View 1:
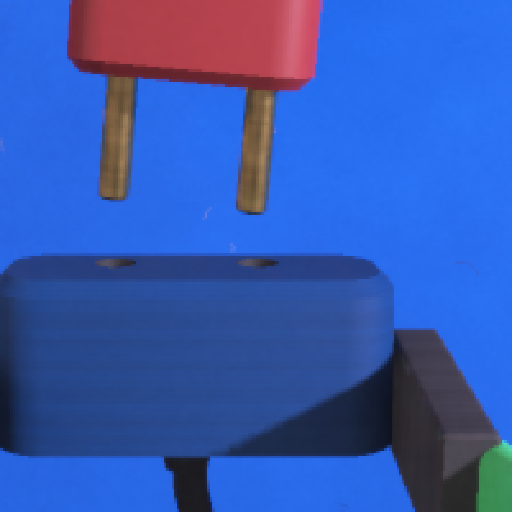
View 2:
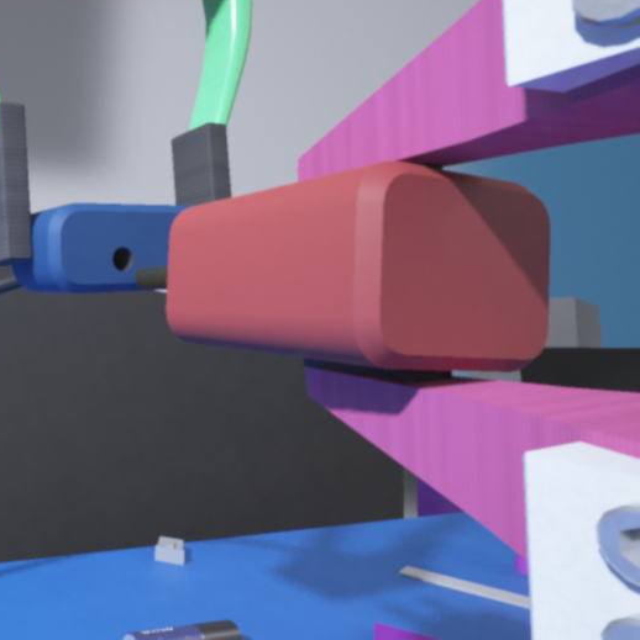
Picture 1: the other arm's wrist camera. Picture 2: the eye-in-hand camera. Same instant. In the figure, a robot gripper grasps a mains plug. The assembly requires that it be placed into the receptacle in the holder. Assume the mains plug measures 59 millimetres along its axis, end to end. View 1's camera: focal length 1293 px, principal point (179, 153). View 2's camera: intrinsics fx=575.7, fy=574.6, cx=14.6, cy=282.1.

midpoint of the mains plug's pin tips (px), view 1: (181, 205)
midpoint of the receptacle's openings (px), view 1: (186, 262)
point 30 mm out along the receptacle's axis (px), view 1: (186, 37)
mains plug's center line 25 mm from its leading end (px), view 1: (197, 22)
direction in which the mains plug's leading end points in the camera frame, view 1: [-0.08, 0.99, 0.15]
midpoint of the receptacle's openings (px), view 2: (158, 258)
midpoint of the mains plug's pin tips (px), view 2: (181, 281)
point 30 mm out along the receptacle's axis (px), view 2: (262, 252)
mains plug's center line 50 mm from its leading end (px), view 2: (399, 272)
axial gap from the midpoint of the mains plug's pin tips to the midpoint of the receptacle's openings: 7 mm
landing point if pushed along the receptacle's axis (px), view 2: (161, 281)
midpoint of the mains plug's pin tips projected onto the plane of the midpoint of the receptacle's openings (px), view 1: (181, 254)
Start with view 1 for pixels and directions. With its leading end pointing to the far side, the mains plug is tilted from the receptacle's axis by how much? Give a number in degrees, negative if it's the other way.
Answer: 1
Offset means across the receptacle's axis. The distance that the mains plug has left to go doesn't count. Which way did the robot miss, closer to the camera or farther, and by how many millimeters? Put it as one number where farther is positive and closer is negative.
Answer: +5 mm
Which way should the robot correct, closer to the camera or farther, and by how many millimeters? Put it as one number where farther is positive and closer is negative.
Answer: -5 mm
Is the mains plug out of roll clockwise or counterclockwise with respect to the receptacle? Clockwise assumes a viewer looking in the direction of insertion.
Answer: clockwise
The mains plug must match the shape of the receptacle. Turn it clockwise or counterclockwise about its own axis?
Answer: counterclockwise
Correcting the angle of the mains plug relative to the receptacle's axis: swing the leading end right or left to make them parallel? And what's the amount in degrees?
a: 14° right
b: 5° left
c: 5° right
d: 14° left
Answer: c
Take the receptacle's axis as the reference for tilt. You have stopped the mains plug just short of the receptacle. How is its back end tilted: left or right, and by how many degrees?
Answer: Right, 5°
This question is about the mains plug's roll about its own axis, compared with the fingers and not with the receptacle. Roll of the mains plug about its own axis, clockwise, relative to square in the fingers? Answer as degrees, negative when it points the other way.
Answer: 6
